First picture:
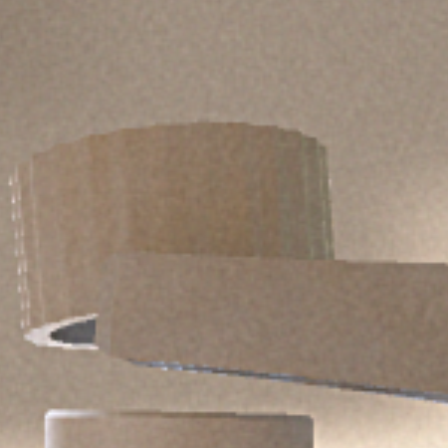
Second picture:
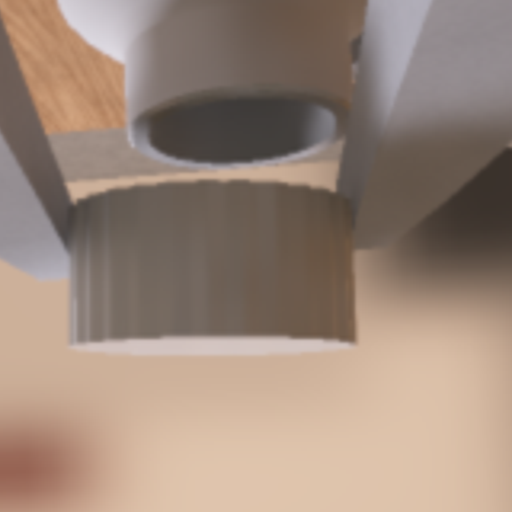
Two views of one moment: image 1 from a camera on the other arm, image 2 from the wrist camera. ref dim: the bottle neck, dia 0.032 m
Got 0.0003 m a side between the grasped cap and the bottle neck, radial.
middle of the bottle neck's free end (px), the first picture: (179, 413)
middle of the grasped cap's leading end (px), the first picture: (181, 327)
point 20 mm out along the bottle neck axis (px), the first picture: (182, 242)
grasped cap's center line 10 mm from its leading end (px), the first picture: (175, 244)
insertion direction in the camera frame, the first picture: [-0.02, 1.00, 0.09]
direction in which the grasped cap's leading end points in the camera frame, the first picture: [0.08, 1.00, 0.04]
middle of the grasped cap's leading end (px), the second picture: (209, 208)
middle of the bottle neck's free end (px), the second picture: (241, 133)
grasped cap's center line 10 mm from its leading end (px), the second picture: (210, 281)
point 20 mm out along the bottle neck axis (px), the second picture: (251, 272)
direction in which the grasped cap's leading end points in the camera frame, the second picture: [0.00, -0.98, 0.17]
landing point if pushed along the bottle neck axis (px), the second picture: (204, 136)
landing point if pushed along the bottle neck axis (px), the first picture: (179, 414)
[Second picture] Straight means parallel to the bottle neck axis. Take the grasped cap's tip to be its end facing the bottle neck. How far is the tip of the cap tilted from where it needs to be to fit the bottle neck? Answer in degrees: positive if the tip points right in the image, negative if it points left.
+3°
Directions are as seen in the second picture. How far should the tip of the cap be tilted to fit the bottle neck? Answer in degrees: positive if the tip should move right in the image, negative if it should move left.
-3°
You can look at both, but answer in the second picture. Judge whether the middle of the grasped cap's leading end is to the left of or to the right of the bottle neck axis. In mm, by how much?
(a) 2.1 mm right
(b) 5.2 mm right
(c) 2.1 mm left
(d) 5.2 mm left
d
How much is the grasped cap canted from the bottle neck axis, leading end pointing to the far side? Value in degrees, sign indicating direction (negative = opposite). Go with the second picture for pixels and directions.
-6
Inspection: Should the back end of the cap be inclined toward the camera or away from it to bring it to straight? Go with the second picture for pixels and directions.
The back end should be inclined 6° toward the camera.
